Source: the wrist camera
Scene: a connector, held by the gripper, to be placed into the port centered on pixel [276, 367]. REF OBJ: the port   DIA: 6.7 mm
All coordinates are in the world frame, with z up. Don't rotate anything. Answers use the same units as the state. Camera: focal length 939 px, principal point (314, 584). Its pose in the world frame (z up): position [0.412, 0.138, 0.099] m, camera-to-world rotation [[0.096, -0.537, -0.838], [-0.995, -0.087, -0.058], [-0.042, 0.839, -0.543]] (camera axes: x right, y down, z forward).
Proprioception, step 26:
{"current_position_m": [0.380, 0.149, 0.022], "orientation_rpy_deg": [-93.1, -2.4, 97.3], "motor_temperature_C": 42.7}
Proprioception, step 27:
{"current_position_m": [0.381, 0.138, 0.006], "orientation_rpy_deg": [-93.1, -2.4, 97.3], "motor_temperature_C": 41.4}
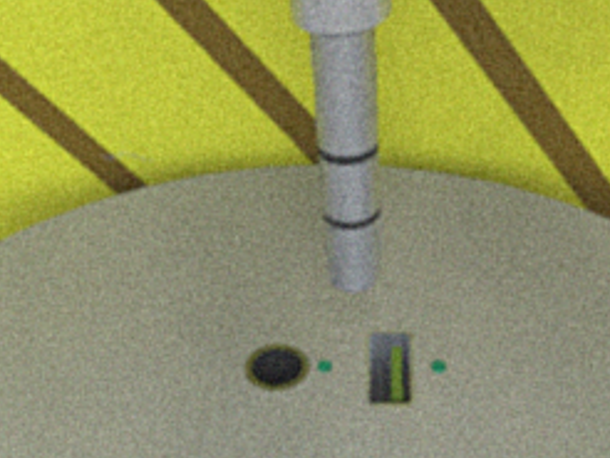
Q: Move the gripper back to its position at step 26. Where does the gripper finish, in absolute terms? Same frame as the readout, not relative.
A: [0.380, 0.149, 0.022]
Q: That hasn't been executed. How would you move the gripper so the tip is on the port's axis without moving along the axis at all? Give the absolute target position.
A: [0.380, 0.148, 0.009]
